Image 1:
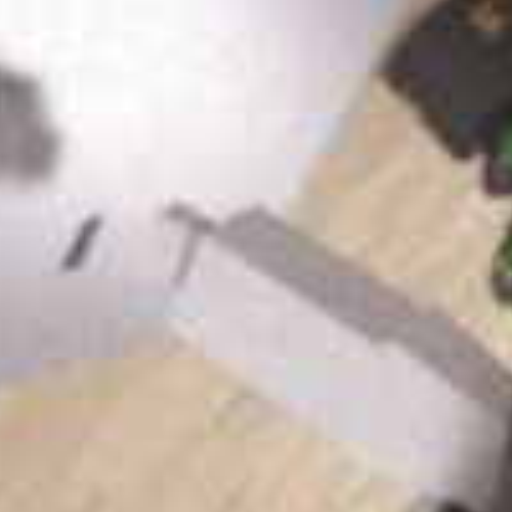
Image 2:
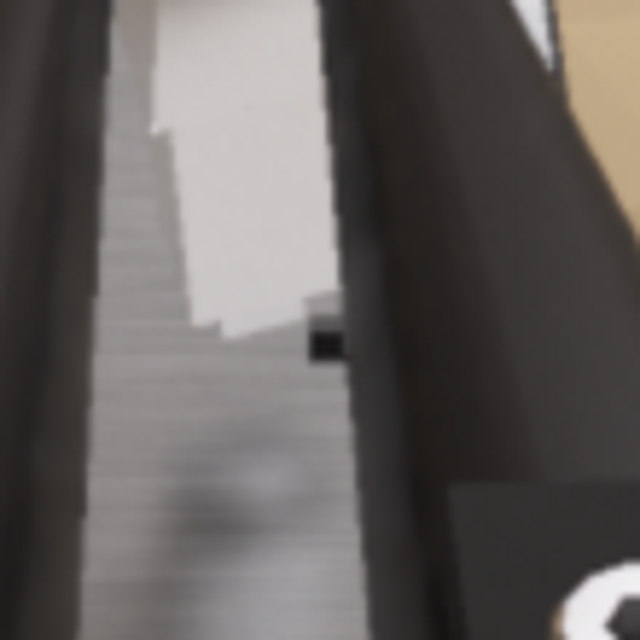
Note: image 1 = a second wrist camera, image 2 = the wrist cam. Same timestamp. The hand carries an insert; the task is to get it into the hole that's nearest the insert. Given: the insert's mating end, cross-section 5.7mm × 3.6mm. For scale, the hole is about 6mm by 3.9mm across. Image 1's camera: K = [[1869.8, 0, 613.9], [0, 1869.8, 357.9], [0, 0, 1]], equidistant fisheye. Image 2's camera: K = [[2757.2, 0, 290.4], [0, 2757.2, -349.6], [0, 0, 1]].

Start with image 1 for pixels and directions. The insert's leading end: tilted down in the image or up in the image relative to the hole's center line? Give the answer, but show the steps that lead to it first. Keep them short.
Leading end at (159, 230)
30 mm back along its center line: (431, 405)
If it were straight, that would be at (421, 421)
The difference has a component of 18.7 px up in the image
At about 11.53 px/mm, that's 18.7 / 11.53 = 1.6 mm
Its tail end leans asin(1.6 / 30) = 3° that way, so its leading end points down in the image
Final answer: down
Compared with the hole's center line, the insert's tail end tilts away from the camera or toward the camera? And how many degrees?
1° toward
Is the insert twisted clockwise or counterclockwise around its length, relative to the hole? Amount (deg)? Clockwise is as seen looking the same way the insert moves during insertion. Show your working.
Across its leading end, its midline runs from (150, 255) to (167, 204)
Matched to the hole, that would run from (146, 257) to (172, 202)
So it's rolled about 15° counterclockwise
Final answer: 15° counterclockwise
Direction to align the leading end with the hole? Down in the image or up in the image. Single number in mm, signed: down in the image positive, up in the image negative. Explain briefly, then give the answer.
Leading end at (159, 230), hole at (83, 242)
Gap along the axis ≈ 7.4 mm
Pushed straight in, it lands at (98, 185)
Its miss has a component of 54.9 px up in the image
Scale that way ≈ 10.77 px/mm
Offset = 54.9 / 10.77 = 5.1 mm
Final answer: 5.1
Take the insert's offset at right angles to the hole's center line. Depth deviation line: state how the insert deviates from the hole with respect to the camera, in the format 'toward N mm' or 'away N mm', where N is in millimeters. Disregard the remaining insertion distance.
toward 5.3 mm
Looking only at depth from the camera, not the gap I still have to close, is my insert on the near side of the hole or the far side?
It's on the near side.
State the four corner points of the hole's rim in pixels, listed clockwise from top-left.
(87, 217), (107, 214), (80, 266), (59, 271)
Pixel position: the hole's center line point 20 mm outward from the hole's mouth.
(245, 363)
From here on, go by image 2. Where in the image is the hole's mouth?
(351, 338)
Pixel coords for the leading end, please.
(256, 309)
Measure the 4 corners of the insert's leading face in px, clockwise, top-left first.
(209, 300), (289, 278), (304, 318), (223, 341)
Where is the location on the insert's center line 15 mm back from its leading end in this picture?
(243, 162)
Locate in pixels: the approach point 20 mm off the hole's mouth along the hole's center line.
(357, 149)
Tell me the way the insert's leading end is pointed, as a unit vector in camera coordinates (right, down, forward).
[0.05, 0.78, 0.63]
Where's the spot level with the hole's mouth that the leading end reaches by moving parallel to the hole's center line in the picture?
(257, 376)
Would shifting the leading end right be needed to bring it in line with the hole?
yes
